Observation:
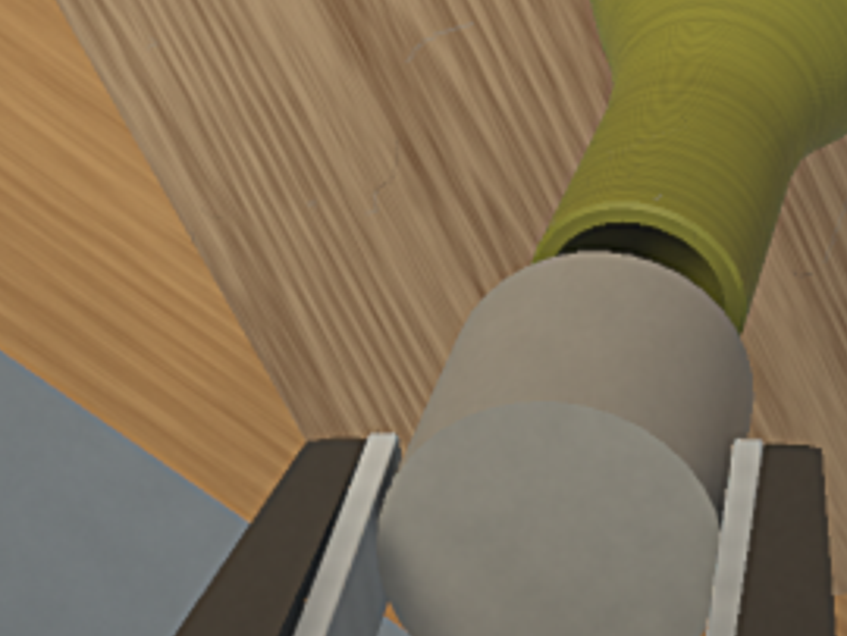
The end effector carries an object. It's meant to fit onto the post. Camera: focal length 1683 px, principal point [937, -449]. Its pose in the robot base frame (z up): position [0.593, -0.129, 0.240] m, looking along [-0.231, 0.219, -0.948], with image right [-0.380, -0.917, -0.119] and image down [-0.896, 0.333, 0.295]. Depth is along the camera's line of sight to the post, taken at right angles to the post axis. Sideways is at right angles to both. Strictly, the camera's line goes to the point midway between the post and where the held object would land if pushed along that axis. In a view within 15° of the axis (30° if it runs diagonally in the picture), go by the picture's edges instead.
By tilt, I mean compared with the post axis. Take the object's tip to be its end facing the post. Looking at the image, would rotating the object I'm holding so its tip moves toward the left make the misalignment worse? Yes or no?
Yes
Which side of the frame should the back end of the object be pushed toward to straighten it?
Left
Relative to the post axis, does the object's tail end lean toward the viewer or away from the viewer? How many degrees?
8 deg toward
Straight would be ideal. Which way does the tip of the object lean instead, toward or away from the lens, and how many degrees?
Away from the lens, 8°
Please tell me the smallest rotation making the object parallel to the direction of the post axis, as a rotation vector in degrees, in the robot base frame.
[-8, -4, 0]
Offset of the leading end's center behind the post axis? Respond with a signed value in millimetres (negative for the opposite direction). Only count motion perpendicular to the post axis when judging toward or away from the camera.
0.8
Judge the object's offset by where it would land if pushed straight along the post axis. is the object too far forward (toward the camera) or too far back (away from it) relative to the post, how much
too far back, 0.8 mm
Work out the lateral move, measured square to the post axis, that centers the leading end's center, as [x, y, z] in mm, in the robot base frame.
[0.7, -0.5, 0.0]
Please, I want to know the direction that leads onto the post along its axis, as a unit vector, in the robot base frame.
[0.00, 0.00, -1.00]
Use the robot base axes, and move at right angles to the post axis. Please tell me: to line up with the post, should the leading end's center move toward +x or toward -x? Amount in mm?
0.7 mm +x
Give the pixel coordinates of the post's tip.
[636, 298]
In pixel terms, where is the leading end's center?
[602, 387]
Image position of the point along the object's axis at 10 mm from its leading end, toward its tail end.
[570, 489]
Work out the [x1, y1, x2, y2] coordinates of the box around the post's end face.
[528, 205, 745, 388]
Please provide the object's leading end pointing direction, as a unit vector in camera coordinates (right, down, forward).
[0.01, -0.19, 0.98]
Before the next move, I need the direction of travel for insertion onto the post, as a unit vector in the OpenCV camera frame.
[0.12, -0.29, 0.95]
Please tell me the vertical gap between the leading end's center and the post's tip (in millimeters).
7.9
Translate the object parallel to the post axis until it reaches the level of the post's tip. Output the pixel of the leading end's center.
[634, 307]
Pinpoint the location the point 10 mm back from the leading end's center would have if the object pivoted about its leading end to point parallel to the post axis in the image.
[555, 503]
